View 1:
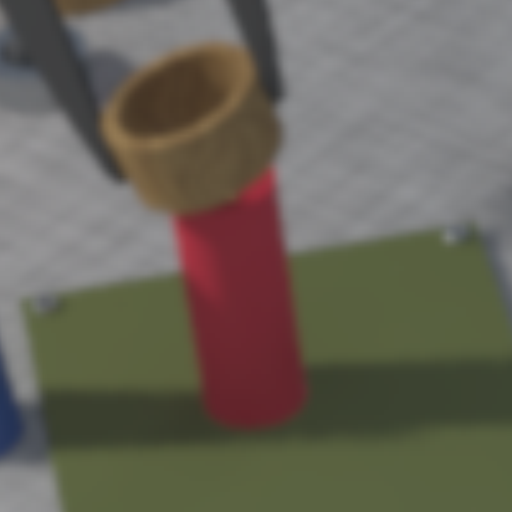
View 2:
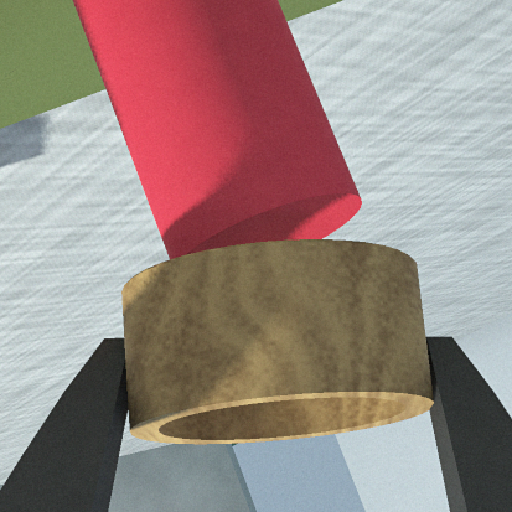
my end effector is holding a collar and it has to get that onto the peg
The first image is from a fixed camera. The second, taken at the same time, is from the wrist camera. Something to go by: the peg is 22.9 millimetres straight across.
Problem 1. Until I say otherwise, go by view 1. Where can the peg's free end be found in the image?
[221, 179]
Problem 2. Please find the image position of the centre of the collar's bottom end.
[210, 160]
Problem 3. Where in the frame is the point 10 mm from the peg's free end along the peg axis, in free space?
[214, 135]
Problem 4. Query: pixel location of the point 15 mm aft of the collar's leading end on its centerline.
[179, 98]
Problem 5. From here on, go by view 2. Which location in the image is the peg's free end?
[269, 238]
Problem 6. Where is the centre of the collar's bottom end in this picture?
[270, 280]
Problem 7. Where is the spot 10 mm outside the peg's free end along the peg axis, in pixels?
[301, 318]
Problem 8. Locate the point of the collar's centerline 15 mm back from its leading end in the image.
[282, 412]
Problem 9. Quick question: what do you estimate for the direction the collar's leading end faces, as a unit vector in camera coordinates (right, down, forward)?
[-0.09, -0.96, 0.28]
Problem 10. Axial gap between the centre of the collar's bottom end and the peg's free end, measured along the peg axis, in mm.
4.7 mm
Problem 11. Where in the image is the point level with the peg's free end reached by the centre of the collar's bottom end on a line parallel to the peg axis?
[255, 243]
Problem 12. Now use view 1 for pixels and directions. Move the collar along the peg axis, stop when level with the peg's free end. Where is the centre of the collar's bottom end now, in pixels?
[213, 181]
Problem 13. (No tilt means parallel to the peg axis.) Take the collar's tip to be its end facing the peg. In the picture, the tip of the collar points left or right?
right
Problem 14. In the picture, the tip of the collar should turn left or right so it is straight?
left
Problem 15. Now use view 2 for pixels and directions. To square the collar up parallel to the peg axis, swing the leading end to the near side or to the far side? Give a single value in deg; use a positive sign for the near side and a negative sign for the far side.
2.2
